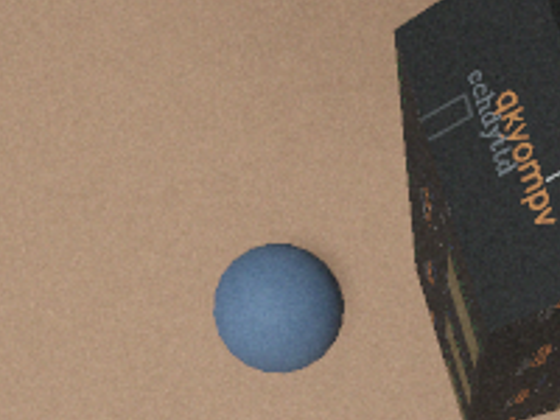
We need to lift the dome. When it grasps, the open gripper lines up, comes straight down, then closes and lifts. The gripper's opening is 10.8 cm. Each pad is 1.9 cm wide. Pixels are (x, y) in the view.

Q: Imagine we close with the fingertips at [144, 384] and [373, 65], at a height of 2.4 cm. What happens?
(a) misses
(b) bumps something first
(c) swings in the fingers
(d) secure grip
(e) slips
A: a
